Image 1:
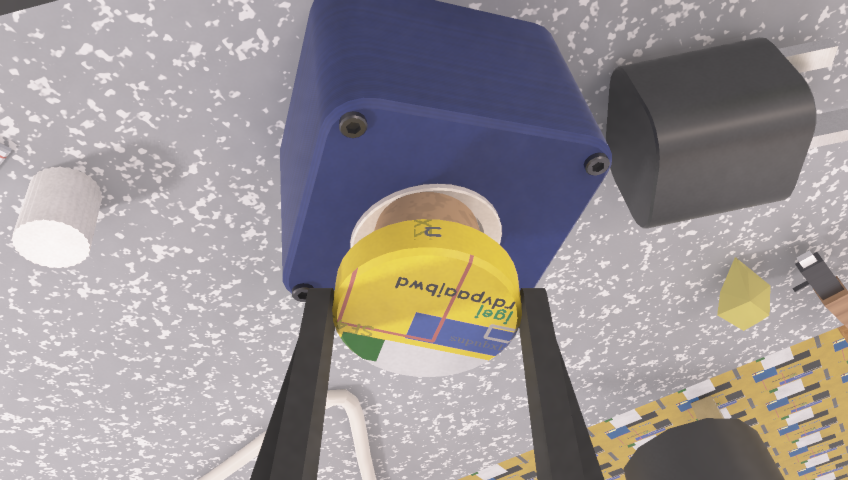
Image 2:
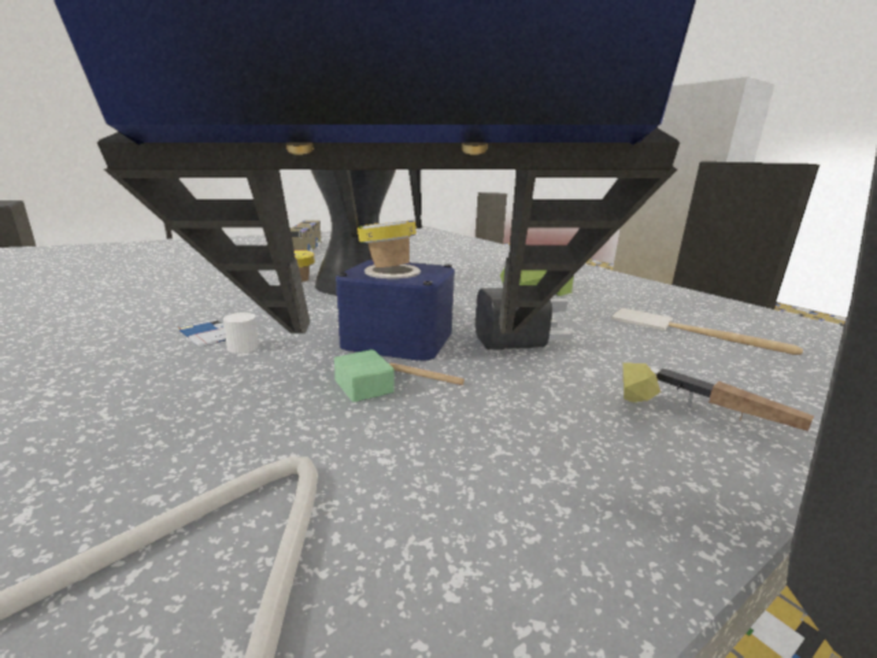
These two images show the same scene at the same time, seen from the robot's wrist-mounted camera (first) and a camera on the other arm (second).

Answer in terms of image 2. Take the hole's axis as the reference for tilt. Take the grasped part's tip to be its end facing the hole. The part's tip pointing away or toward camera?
toward
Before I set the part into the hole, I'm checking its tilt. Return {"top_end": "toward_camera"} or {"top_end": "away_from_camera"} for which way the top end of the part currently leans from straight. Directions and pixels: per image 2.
{"top_end": "away_from_camera"}
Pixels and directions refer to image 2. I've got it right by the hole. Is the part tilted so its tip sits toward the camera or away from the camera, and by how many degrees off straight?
Tip toward the camera, 6°
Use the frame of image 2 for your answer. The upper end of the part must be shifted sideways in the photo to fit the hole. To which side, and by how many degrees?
Right, 9°
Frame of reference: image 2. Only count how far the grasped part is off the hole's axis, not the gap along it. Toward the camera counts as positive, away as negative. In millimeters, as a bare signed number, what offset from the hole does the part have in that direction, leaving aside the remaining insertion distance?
-7
